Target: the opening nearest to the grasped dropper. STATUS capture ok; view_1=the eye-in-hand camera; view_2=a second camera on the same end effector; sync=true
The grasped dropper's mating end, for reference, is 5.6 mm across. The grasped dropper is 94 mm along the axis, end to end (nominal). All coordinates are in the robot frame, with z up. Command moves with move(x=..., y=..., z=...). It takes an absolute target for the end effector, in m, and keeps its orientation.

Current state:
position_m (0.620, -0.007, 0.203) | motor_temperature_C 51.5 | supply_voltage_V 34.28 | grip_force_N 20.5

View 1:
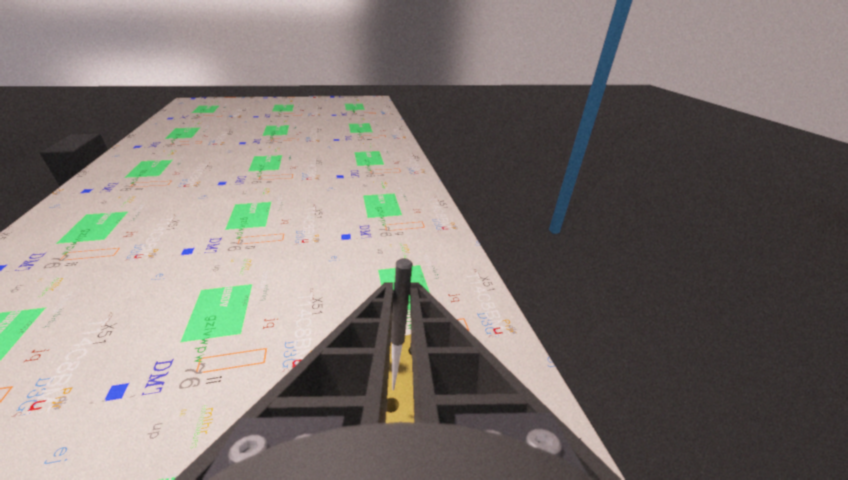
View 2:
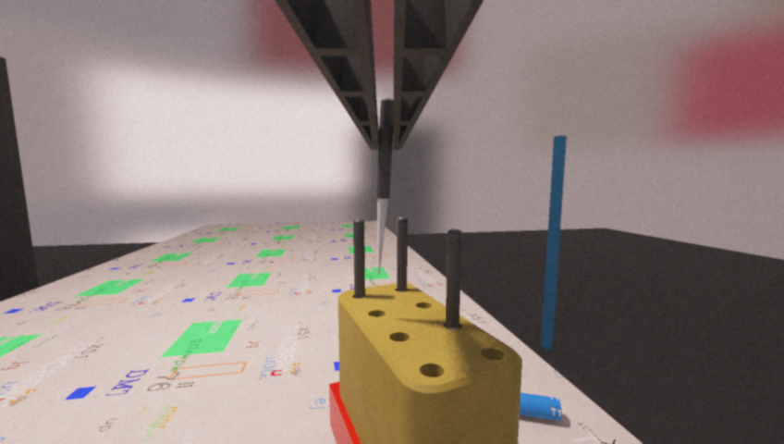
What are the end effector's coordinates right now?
(0.620, -0.007, 0.203)
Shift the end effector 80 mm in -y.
move(x=0.620, y=-0.087, z=0.203)
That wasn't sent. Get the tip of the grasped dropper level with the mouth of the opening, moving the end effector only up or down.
move(x=0.620, y=-0.007, z=0.178)
